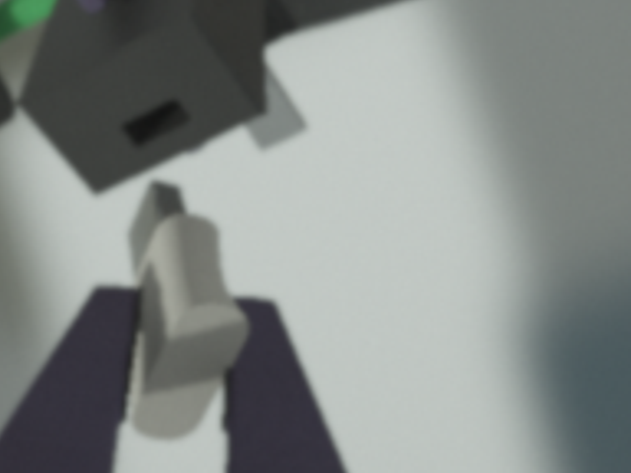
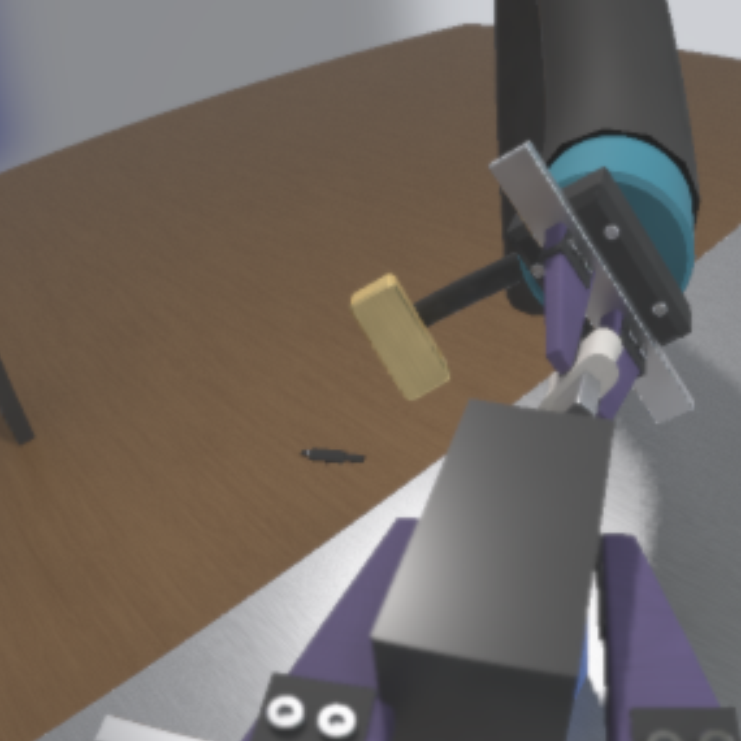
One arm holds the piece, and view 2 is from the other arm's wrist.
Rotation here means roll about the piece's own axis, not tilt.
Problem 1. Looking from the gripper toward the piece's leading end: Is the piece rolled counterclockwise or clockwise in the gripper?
Clockwise
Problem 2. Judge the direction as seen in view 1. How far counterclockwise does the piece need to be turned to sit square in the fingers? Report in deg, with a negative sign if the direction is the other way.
+17
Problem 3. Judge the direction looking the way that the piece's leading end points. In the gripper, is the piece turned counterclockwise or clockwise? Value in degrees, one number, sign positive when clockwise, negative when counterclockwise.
+17
